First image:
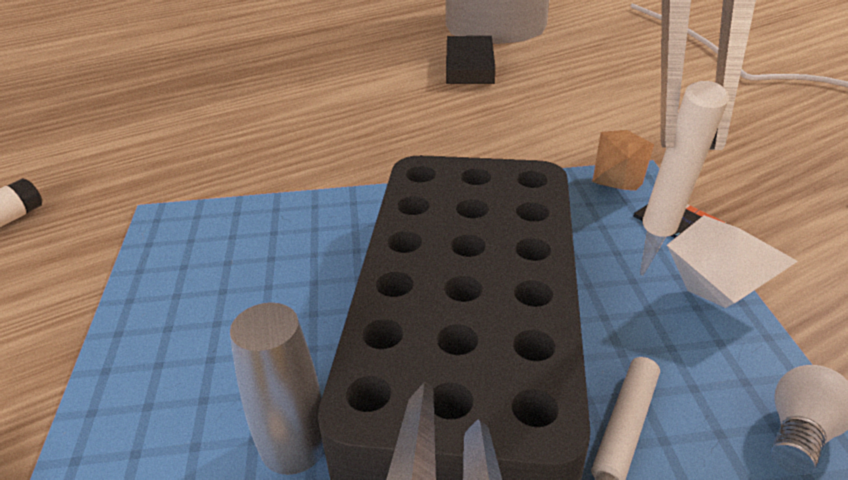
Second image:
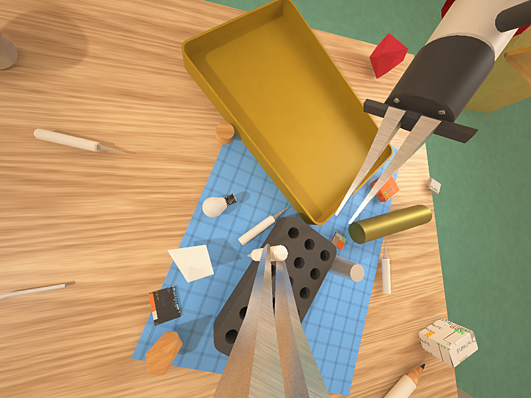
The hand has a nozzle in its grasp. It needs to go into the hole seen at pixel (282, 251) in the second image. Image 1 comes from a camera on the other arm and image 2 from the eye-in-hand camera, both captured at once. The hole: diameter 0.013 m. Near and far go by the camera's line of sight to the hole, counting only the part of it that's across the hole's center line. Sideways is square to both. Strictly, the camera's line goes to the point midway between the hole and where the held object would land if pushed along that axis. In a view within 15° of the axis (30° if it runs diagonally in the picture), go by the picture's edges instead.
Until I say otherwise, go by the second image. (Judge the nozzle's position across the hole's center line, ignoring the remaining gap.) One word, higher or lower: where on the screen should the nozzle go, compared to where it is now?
higher

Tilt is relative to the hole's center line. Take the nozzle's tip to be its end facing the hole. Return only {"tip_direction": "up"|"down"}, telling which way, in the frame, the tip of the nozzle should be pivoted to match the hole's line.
{"tip_direction": "up"}

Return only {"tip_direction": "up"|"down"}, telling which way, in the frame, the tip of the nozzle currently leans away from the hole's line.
{"tip_direction": "down"}

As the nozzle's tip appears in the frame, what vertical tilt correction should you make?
Tip tilted up

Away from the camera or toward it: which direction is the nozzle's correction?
Away from the camera.

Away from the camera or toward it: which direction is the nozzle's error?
Toward the camera.
